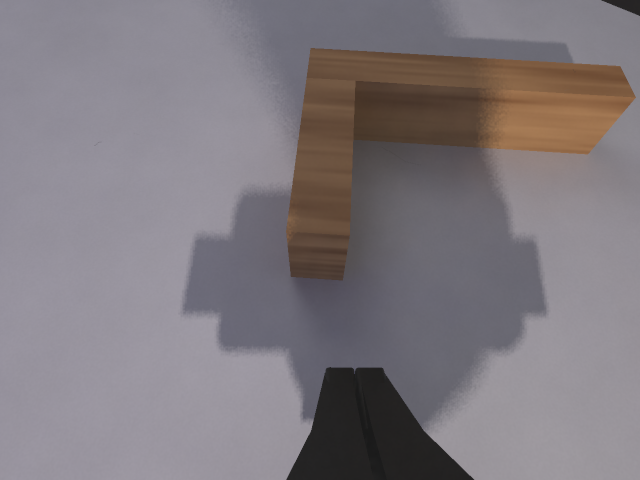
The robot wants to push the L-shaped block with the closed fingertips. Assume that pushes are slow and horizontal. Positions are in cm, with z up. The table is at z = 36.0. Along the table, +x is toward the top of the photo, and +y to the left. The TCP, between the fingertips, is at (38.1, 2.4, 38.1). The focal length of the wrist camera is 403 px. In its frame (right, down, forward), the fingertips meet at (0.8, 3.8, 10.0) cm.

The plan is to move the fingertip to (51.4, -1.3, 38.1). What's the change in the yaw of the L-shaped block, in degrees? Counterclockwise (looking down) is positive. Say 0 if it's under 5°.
0
